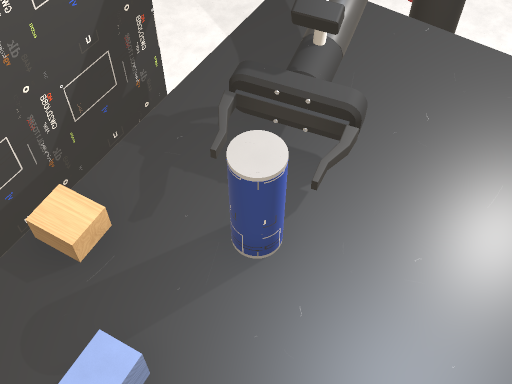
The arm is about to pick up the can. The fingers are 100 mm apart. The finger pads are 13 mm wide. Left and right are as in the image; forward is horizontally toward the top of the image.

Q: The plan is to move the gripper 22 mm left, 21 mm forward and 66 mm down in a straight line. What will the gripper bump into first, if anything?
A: The table
